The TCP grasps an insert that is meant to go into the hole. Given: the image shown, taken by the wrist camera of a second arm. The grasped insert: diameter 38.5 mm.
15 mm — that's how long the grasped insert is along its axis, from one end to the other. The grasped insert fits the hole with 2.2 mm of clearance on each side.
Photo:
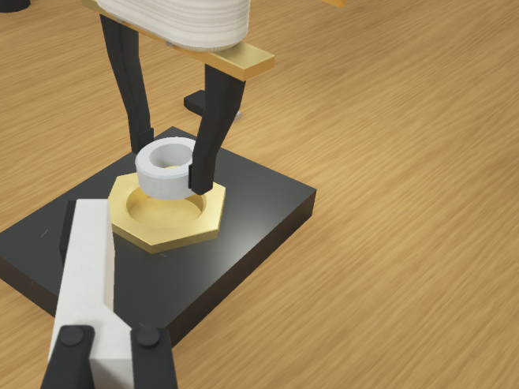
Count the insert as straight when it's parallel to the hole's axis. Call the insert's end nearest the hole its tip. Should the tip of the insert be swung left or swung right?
It should be swung left.
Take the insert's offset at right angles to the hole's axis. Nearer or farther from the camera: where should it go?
nearer
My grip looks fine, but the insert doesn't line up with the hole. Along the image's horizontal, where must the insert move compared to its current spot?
To the left of it.
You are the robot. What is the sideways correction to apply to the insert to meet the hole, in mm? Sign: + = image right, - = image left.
-5 mm
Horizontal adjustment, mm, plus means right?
-5 mm
